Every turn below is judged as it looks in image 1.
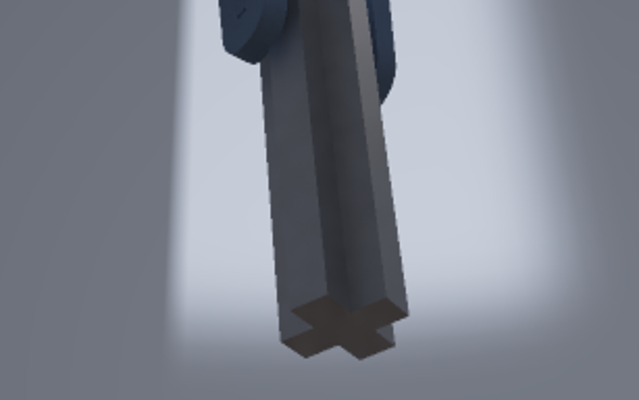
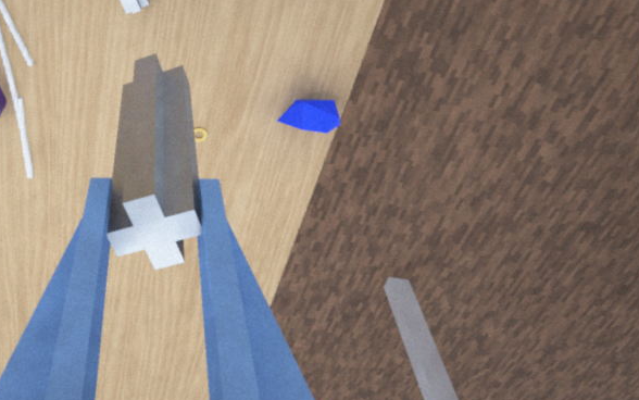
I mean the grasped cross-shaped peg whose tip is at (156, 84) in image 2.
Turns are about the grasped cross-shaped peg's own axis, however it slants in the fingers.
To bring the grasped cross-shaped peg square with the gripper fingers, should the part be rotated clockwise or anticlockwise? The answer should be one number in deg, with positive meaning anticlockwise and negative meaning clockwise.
+20
